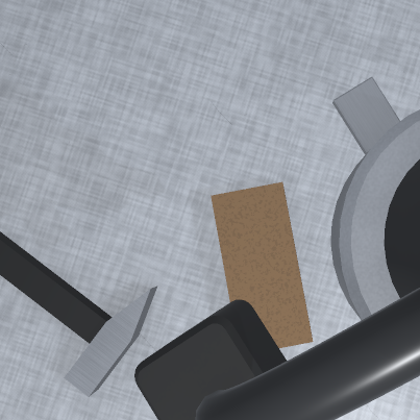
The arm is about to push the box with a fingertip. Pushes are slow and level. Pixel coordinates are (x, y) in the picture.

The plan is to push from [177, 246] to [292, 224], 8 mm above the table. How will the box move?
It slides, and turns clockwise by about 50° (seen from above).

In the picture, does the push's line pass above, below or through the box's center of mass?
Above it

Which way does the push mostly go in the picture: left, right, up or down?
right
